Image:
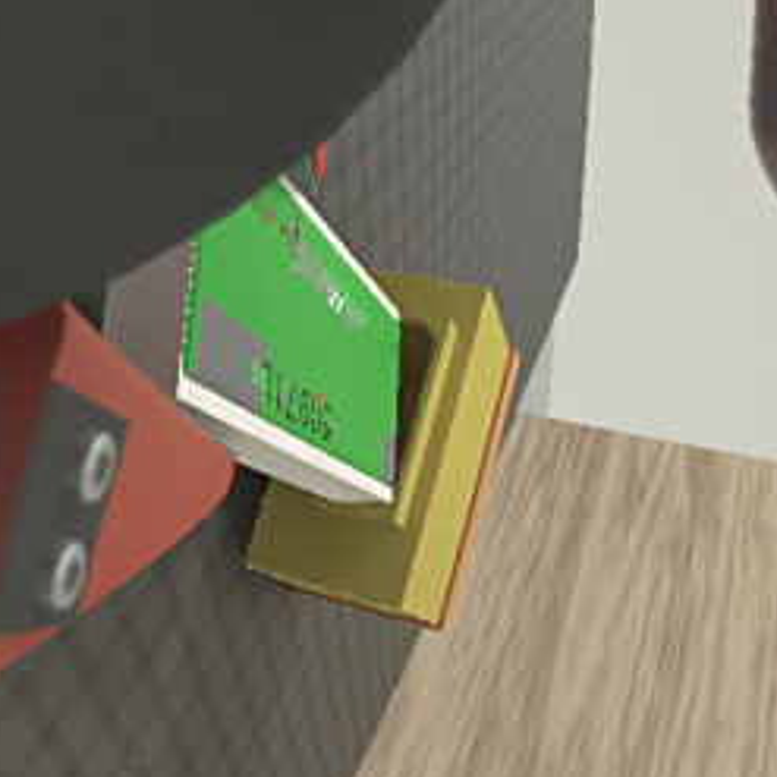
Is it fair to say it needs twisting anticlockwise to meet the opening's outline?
No
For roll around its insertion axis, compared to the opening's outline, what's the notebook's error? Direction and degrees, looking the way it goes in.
Counterclockwise 13°
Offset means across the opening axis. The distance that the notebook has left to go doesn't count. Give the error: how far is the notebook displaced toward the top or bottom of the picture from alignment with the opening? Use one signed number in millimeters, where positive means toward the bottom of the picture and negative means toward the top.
+2 mm
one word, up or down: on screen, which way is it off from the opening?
down
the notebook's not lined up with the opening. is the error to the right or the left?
to the left
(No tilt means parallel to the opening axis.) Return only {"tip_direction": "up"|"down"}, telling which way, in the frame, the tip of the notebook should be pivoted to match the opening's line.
{"tip_direction": "down"}
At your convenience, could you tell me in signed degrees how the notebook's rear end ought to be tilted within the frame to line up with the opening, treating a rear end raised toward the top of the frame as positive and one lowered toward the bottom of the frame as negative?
+5°
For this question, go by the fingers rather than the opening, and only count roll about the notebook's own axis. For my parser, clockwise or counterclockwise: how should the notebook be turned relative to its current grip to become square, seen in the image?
clockwise
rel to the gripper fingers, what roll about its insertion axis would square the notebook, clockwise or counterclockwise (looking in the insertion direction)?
clockwise
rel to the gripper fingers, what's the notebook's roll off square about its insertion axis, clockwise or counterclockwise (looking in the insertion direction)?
counterclockwise
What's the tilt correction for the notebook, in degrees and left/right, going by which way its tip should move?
2° left
